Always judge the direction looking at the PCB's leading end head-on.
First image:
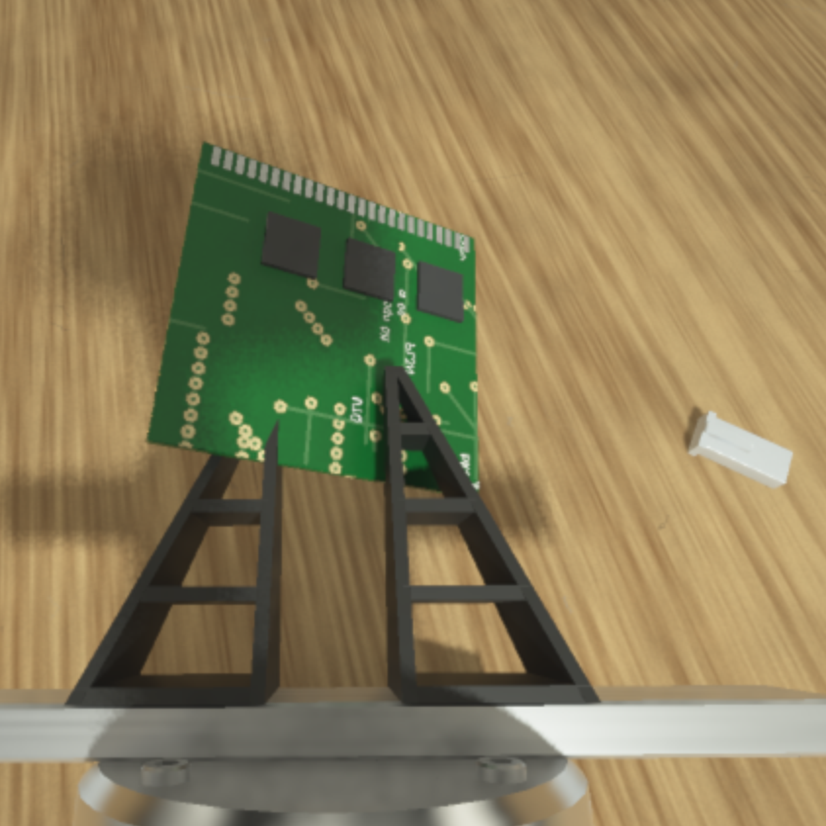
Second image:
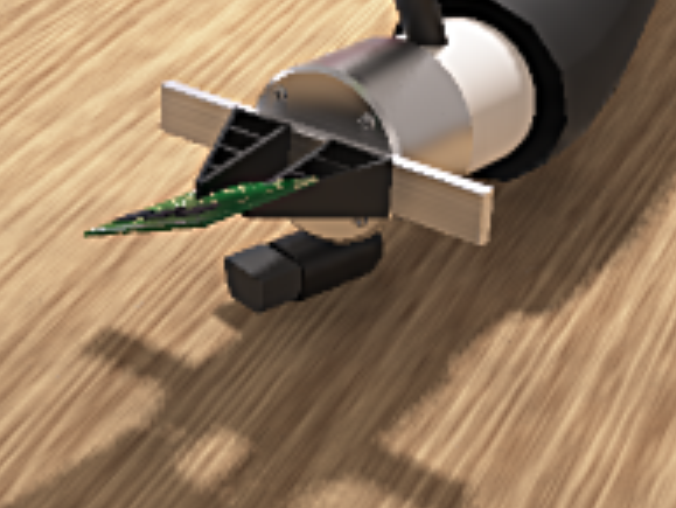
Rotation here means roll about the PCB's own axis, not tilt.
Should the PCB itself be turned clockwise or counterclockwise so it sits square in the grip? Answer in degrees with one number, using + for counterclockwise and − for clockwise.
-23
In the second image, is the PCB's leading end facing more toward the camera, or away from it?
toward
